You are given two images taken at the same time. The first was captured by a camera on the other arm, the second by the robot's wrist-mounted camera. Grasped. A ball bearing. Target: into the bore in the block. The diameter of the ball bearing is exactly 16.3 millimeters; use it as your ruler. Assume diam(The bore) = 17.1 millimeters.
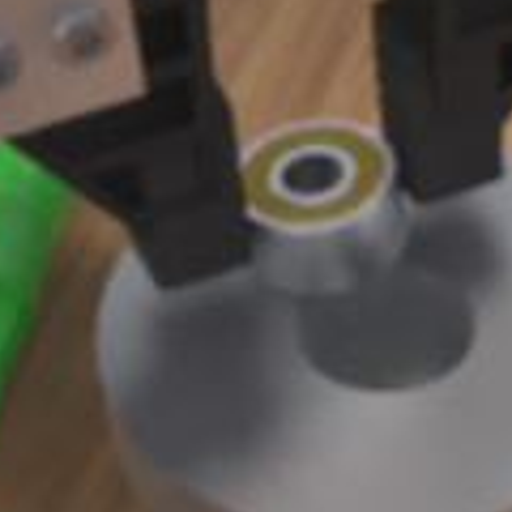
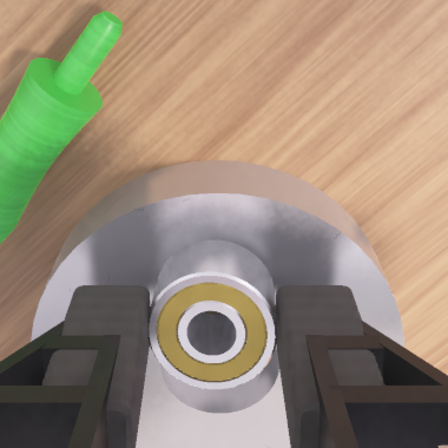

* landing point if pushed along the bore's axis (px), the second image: (215, 289)

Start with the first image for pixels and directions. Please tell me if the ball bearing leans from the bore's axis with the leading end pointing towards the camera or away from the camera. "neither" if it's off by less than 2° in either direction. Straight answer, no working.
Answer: towards

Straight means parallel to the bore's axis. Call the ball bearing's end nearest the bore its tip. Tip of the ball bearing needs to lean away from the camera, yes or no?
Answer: Yes
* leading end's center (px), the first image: (325, 236)
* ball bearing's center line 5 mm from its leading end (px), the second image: (212, 318)
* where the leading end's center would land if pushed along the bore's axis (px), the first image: (326, 244)
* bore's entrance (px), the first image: (386, 326)
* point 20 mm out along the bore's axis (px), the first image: (374, 167)
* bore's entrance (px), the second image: (220, 365)

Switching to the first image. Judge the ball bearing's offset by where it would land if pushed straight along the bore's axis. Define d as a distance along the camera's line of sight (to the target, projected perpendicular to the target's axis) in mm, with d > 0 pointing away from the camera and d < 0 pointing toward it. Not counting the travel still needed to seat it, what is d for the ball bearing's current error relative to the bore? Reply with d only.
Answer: 11.7

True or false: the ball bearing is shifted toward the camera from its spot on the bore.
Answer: False
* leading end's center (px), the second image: (215, 294)
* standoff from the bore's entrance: 1.0 mm

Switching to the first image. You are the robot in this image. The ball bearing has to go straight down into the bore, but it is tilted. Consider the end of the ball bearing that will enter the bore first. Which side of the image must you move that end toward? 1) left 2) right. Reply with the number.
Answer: 1

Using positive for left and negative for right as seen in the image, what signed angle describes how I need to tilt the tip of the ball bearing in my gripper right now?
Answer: 5°
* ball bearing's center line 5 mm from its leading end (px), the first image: (317, 196)
